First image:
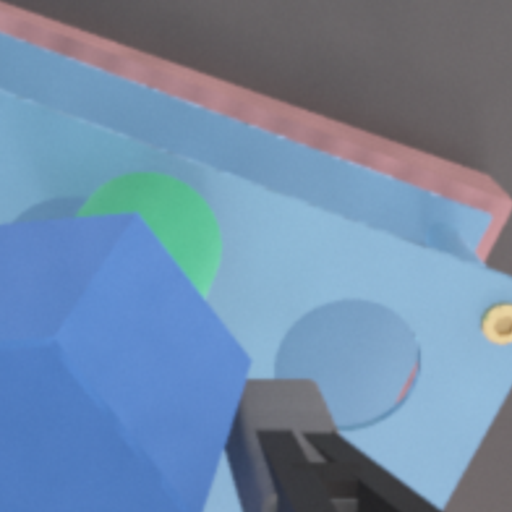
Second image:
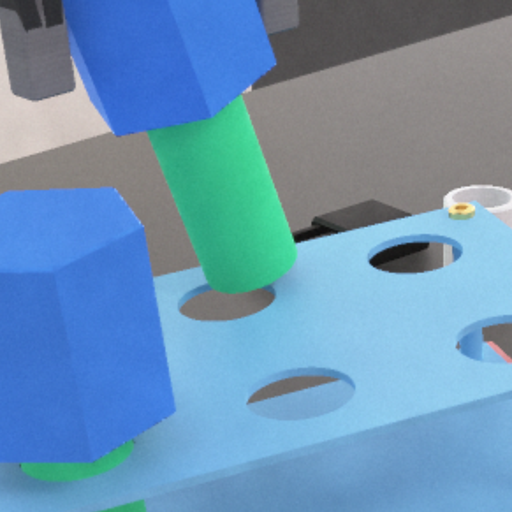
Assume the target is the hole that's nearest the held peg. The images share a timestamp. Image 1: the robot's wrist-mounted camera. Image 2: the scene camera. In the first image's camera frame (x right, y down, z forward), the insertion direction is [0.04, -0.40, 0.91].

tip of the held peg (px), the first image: (147, 243)
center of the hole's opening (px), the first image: (69, 267)
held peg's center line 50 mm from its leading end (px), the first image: (45, 412)
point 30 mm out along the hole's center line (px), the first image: (66, 363)
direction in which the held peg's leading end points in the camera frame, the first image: [0.27, -0.38, 0.88]
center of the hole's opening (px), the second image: (226, 299)
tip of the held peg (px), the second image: (251, 265)
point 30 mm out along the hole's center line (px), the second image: (203, 148)
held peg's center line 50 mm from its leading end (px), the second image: (162, 32)
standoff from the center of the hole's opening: 2.5 mm
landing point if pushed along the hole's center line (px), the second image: (253, 276)
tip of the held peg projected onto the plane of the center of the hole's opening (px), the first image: (146, 237)

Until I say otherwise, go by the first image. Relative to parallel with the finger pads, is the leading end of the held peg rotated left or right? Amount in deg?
right, 16 deg

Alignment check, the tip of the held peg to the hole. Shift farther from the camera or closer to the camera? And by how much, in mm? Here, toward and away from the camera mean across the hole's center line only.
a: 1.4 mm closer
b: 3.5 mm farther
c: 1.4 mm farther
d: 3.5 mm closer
b

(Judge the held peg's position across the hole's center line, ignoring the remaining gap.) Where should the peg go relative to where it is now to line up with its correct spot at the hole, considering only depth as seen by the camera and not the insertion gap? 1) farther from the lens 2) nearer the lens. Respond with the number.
1

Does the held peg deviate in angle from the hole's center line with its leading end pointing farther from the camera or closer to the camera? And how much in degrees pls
farther, 1 deg

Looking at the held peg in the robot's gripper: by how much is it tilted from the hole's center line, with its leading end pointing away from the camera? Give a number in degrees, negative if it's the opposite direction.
+1

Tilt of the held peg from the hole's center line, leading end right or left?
right

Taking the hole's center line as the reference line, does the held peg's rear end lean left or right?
left

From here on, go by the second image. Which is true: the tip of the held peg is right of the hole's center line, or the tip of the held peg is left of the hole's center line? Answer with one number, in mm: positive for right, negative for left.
+5.8

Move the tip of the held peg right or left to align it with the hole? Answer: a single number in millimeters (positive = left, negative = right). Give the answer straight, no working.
+5.8
